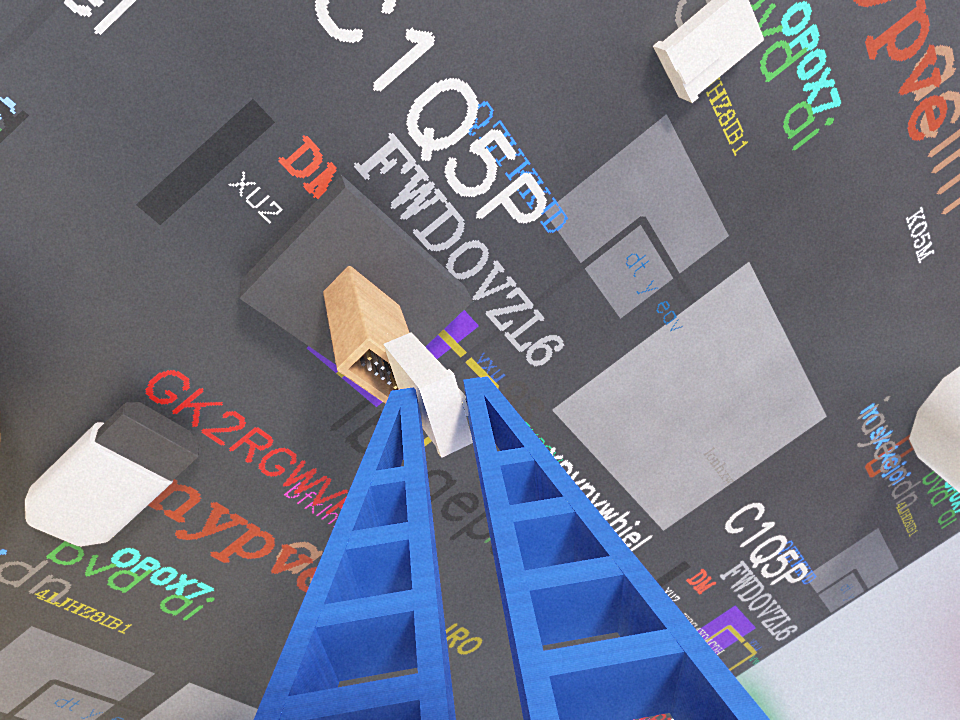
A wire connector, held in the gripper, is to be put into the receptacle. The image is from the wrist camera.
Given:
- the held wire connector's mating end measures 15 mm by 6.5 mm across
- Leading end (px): [406, 366]
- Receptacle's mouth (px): [383, 377]
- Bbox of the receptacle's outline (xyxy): [347, 348, 417, 403]
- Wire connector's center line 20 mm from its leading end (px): [440, 408]
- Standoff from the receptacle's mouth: 3.4 mm
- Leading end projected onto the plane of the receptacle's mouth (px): [403, 358]
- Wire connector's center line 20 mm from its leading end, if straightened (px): [424, 422]

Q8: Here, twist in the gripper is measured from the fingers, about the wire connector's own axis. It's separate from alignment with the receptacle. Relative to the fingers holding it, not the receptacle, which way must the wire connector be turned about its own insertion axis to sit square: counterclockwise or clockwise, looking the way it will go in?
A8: Clockwise

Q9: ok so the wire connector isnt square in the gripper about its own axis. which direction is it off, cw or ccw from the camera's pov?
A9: ccw

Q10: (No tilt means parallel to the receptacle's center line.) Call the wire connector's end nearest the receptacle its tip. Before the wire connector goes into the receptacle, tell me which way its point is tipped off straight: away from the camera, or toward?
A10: Away

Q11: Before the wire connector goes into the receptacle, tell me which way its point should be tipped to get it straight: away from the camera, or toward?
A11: Toward

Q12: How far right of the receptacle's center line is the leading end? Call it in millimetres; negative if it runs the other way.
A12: +5.4

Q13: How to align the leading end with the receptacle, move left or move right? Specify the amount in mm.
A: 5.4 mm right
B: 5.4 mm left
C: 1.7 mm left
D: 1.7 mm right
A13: B

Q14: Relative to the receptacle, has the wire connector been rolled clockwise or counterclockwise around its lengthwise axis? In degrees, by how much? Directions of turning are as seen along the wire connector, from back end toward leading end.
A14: Clockwise, 31 deg

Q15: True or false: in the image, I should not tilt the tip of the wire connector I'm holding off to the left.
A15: True

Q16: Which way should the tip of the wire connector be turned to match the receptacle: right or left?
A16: Right

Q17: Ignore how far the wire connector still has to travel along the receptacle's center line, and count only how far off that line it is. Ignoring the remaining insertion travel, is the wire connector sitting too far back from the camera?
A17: No.

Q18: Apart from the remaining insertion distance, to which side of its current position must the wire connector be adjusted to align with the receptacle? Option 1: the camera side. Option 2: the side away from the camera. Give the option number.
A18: 2

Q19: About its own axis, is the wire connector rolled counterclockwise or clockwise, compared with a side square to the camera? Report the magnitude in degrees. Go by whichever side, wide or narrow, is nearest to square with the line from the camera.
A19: Clockwise, 18 deg
